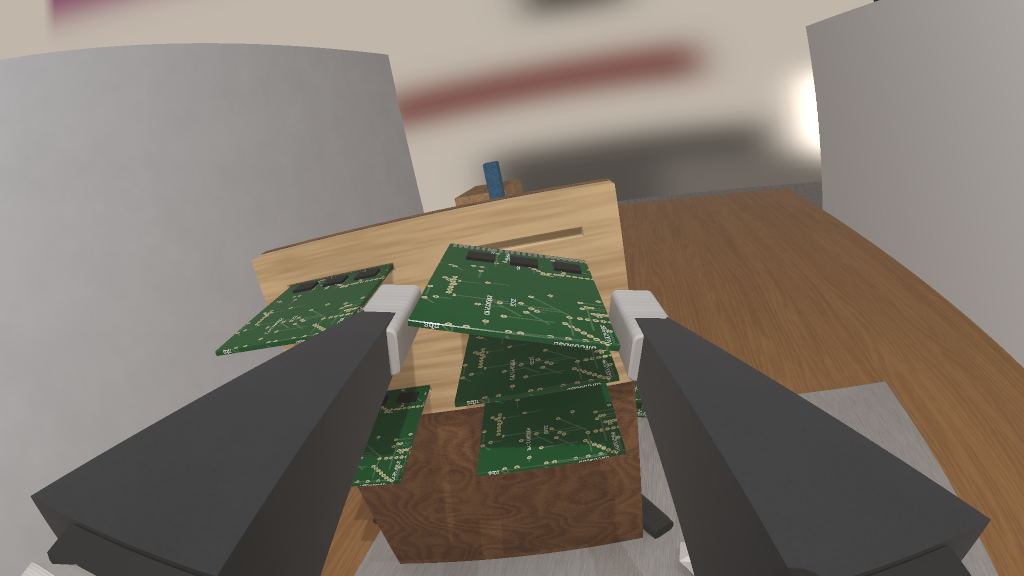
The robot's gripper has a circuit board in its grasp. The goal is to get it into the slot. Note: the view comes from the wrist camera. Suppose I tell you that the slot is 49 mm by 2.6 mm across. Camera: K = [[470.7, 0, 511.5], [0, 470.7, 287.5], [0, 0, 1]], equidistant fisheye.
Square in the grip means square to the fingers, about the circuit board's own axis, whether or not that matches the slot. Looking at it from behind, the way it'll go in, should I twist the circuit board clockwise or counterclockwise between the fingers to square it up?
counterclockwise
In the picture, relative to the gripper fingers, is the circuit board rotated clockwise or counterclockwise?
It's rotated clockwise.
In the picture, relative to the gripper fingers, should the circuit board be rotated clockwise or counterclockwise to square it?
It should be rotated counterclockwise.
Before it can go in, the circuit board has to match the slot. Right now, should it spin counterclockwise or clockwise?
counterclockwise
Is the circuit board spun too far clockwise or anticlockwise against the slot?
clockwise
